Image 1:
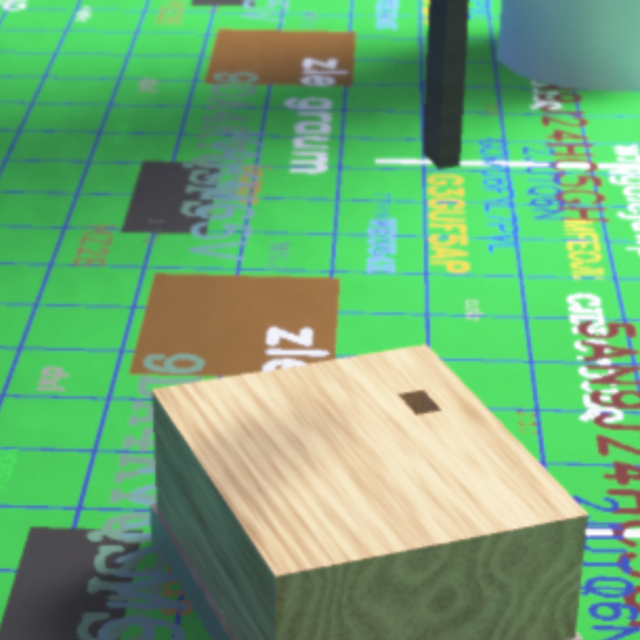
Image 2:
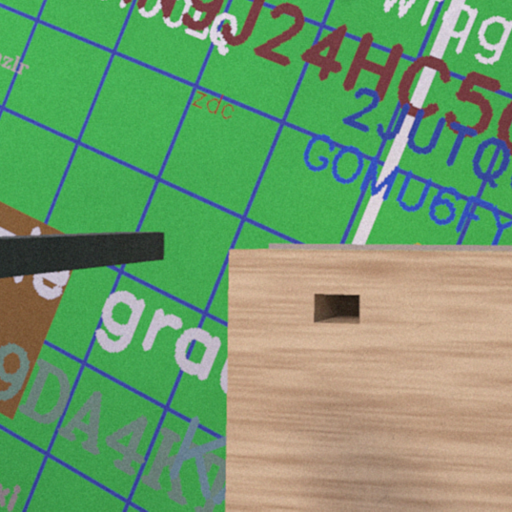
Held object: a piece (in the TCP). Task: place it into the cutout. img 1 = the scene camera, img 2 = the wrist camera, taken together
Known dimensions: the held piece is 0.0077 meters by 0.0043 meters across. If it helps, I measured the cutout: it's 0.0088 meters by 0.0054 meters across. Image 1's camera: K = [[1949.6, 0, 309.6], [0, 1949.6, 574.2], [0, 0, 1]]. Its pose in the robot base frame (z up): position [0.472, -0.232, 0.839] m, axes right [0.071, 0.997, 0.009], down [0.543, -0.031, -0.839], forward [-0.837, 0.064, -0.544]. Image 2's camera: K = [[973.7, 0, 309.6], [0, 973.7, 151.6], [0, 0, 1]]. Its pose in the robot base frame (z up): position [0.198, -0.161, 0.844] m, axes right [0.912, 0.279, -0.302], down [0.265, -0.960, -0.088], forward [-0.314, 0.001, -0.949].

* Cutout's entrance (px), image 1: (419, 402)
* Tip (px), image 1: (441, 159)
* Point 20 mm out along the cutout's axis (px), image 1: (424, 303)
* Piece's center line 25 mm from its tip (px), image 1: (447, 28)
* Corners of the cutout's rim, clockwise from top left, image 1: (397, 394), (423, 389), (442, 410), (415, 415)
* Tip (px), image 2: (141, 245)
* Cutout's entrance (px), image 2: (336, 308)
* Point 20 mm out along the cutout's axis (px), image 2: (303, 316)
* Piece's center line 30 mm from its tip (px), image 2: (42, 253)
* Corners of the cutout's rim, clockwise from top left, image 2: (314, 293), (359, 294), (359, 324), (313, 322)
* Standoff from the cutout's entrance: 38 mm
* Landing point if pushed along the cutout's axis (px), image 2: (233, 245)
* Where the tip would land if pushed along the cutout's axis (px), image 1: (432, 346)

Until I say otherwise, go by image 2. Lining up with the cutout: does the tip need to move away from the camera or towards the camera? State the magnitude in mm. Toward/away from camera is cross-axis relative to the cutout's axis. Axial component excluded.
Towards, 19 mm

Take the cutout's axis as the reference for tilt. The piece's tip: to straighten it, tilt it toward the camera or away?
Toward, by 3°.

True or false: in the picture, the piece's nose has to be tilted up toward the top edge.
False

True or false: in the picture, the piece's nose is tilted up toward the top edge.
True
